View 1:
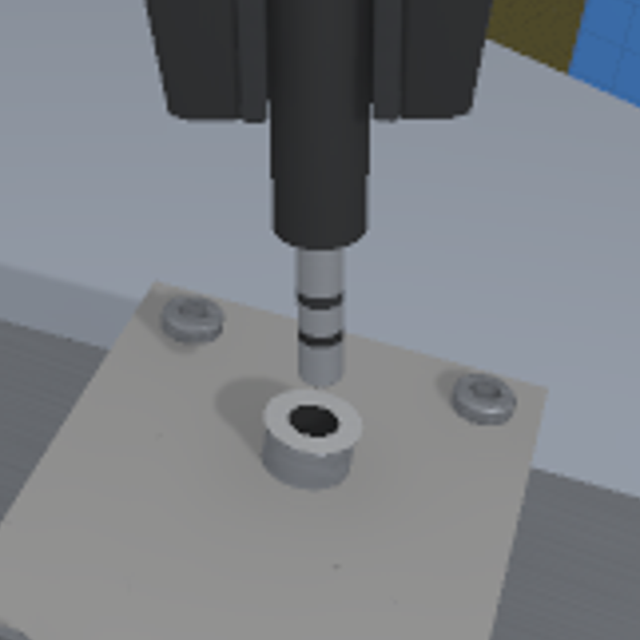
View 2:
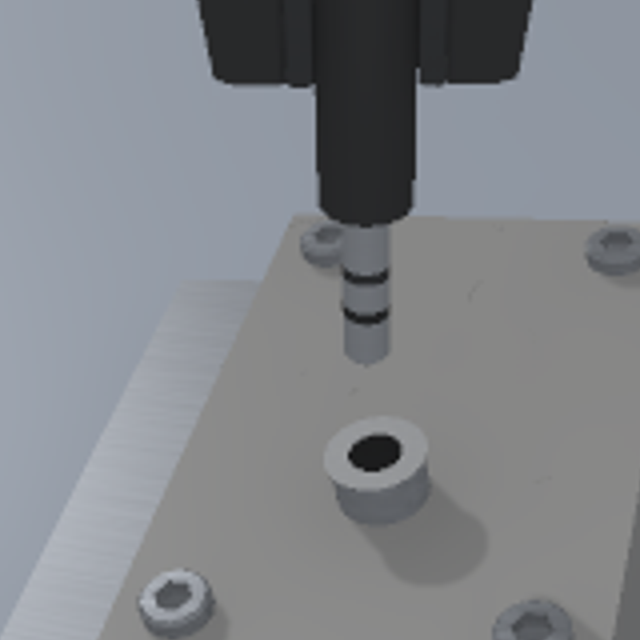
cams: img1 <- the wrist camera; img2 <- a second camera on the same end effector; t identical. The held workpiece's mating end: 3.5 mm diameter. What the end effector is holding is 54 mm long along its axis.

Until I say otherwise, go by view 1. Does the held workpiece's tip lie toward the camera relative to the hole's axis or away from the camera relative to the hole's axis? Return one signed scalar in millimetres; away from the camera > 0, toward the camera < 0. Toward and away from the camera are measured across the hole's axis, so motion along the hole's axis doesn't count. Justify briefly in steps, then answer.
View 1: tip at x=320, y=377, hole at x=313, y=420
View 2: tip at x=366, y=355, hole at x=375, y=452
Let g be the gap along the axis, d the offset away from view 1's camera, and s the offset to the right in view 1
s ≈ -0.1 mm
In view 1 it looks 3.4 mm out along the axis: 0.79 g + 0.62 d = 3.4
In view 2 it looks 7.4 mm out along the axis: 0.73 g - 0.66 d + 0.17 s = 7.4
Solving: g = 7.0 mm, d = -3.5 mm
Answer: -3.5
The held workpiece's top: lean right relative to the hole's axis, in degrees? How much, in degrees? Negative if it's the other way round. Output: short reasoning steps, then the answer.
Tip at x=320, y=377
30 mm back along its center line: x=319, y=23
If it were straight, that would be at x=388, y=23
The difference has a component of 68.2 px left
At about 15.08 px/mm, that's 68.2 / 15.08 = 4.5 mm
Its top leans asin(4.5 / 30) = 9° that way, so its tip points right
Answer: -9
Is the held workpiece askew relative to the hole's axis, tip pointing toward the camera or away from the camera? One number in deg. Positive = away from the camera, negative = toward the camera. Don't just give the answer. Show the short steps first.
If it were straight, the held workpiece would be seen about 54° from end-on
It's seen about 52° from end-on
Its top leans 54 - 52 = 2° toward the camera, so its tip points away from the camera
Answer: 2
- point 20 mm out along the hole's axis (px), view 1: x=353, y=212
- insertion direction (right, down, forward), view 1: [-0.15, 0.75, 0.64]
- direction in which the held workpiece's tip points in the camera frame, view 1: [0.01, 0.75, 0.67]
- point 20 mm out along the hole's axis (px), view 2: x=330, y=245
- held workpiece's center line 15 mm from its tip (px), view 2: x=366, y=188
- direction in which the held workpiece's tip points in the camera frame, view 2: [0.01, 0.75, 0.67]
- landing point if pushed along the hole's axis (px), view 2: x=381, y=422
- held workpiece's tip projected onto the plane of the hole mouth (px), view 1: x=307, y=447
